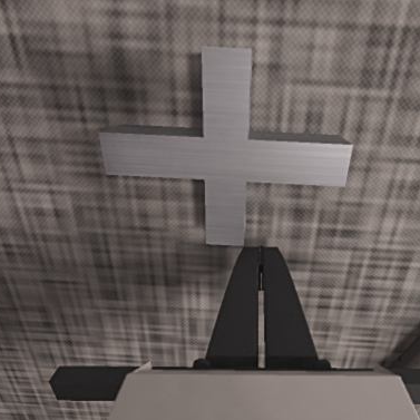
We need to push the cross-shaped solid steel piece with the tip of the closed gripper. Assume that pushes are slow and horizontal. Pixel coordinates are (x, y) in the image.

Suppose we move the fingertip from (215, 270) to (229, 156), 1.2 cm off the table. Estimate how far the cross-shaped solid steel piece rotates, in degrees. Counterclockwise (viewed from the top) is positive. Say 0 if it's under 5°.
0
